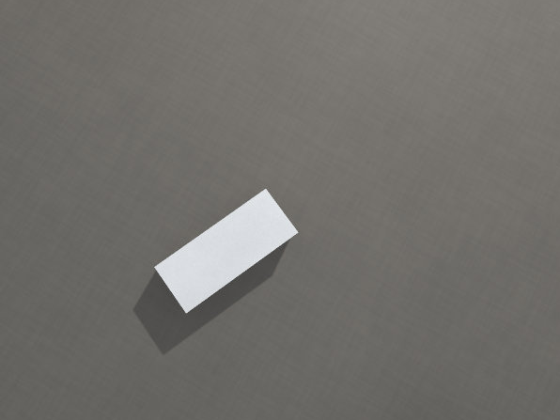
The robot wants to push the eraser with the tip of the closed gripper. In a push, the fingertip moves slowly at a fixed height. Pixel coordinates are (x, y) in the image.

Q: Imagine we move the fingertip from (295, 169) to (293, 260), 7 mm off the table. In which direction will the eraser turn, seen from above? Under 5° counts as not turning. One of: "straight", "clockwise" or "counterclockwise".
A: clockwise
